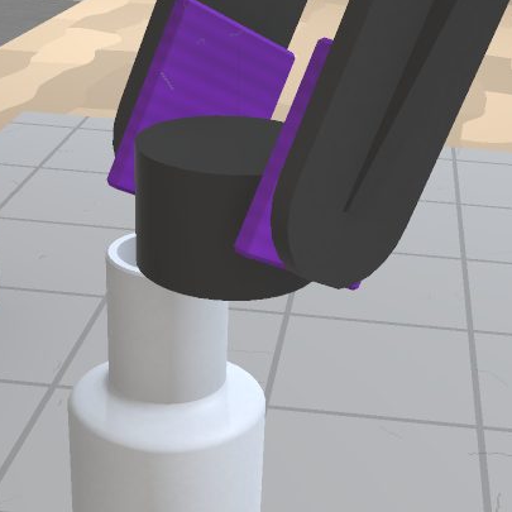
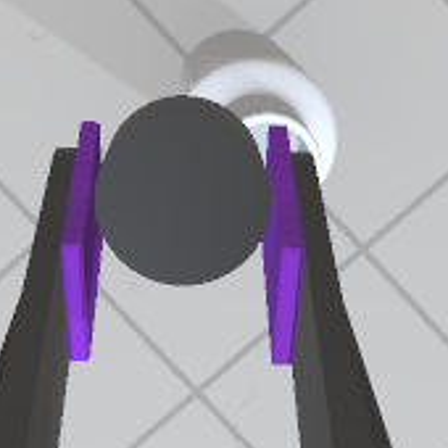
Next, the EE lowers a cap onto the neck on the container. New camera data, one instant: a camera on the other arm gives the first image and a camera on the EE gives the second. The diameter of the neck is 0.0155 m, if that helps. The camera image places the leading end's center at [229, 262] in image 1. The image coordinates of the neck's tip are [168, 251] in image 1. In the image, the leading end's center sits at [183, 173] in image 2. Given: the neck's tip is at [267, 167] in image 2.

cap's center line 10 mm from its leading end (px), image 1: [231, 181]
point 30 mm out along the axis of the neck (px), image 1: [168, 5]
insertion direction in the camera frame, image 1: [-0.06, 0.89, 0.46]
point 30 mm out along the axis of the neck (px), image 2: [290, 228]
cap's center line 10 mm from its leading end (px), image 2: [183, 191]
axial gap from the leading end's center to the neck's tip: 2.6 mm
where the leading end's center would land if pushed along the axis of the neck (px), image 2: [183, 169]
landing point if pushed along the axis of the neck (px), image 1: [228, 282]
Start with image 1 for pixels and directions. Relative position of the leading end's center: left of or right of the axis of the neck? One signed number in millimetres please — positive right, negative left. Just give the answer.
+7.4
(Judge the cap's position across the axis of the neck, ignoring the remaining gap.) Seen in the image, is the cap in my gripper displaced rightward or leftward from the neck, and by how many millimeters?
Rightward, 7.4 mm
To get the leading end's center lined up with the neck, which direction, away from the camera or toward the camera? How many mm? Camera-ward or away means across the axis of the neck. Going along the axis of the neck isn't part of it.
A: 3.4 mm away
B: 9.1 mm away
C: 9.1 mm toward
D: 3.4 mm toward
B
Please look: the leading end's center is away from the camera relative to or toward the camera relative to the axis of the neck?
toward
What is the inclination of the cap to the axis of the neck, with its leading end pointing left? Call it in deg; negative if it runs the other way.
0
